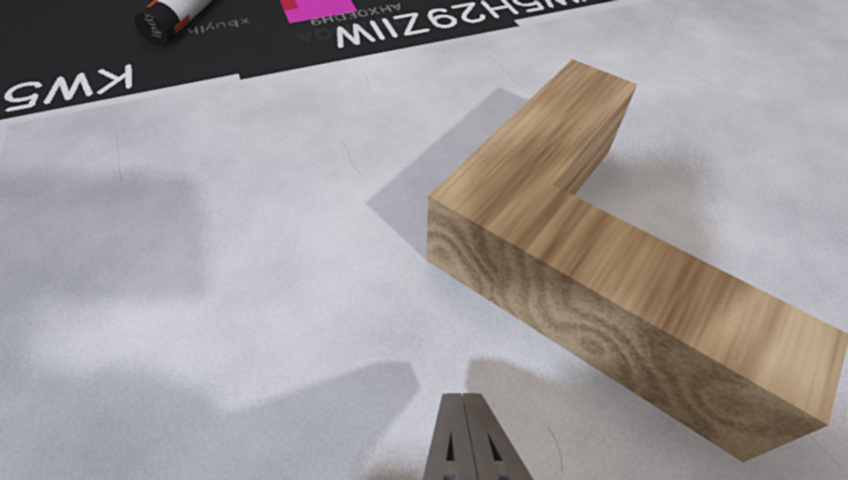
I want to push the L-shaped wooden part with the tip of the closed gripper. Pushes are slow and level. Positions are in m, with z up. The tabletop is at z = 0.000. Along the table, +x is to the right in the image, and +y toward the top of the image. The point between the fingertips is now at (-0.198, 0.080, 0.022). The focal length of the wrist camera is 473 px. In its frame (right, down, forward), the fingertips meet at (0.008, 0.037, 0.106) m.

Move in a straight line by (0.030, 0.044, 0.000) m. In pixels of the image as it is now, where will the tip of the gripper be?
(561, 250)

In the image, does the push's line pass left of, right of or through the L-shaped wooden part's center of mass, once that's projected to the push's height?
Through it

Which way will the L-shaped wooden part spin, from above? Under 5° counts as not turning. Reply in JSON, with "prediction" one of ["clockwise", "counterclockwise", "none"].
{"prediction": "none"}
